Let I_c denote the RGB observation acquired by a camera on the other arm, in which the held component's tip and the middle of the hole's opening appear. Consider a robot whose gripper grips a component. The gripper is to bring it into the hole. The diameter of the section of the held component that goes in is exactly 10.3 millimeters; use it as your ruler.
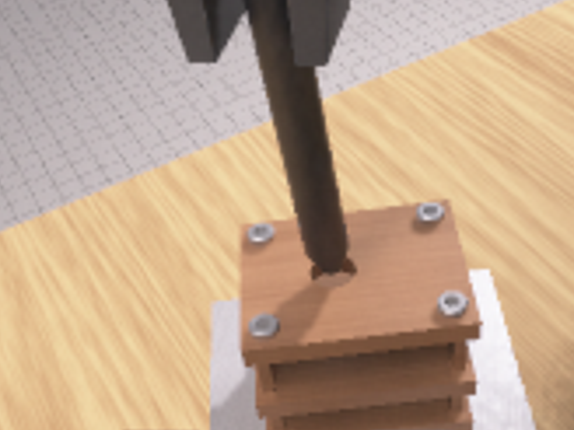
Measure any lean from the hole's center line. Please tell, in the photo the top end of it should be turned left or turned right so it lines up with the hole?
right
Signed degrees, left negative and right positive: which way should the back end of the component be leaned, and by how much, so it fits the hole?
+4°
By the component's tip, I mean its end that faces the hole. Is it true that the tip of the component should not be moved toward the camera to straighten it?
Yes
